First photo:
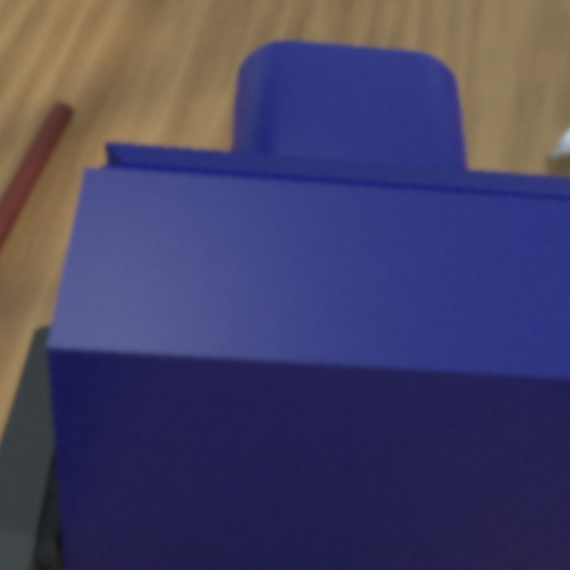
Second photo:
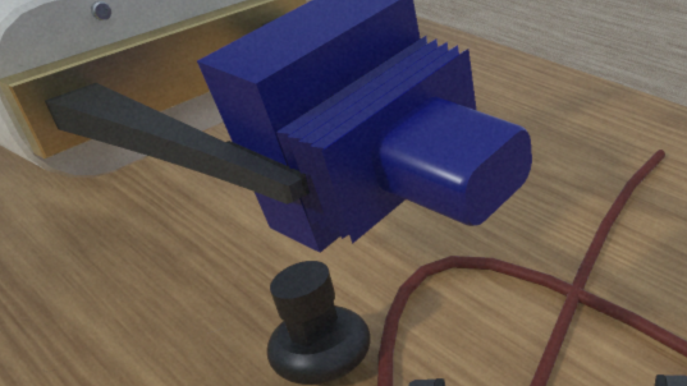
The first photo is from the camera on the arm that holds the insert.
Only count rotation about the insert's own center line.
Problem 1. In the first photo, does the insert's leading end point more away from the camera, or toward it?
away
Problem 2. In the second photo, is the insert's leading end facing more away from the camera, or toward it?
toward
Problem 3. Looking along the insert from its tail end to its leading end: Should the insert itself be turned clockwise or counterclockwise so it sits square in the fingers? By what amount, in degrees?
counterclockwise, 7 degrees
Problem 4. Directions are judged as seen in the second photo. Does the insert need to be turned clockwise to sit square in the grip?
yes
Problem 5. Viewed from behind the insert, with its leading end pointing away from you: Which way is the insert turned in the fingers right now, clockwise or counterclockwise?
clockwise
